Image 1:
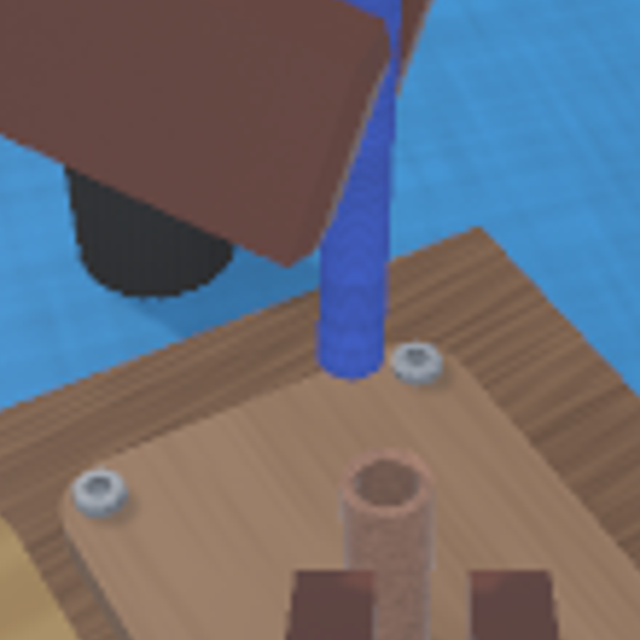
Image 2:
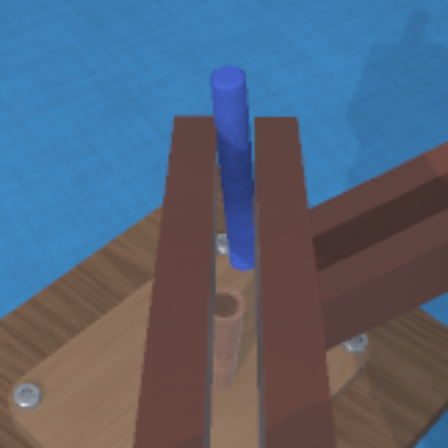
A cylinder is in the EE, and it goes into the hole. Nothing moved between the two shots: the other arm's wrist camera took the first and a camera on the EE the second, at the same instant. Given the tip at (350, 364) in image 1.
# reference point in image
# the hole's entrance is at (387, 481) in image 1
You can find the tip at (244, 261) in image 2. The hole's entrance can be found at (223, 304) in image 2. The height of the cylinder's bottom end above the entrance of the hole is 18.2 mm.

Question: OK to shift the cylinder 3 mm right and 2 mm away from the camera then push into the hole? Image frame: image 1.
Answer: Not yet. Swing the cylinder's rear end 3 degrees left and 8 degrees towards the camera, pivoting on its tip. Then make that move, and guide it straight in.
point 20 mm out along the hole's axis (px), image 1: (386, 334)
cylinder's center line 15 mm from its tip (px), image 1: (355, 222)
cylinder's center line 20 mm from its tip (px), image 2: (238, 192)
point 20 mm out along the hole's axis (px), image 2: (231, 244)
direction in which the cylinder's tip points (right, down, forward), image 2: [0.07, 0.75, 0.65]
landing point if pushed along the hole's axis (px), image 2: (237, 314)
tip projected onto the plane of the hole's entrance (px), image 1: (353, 496)
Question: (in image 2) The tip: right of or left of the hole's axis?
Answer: right
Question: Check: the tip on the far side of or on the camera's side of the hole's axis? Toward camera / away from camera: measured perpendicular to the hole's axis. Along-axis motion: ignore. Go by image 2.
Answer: camera's side
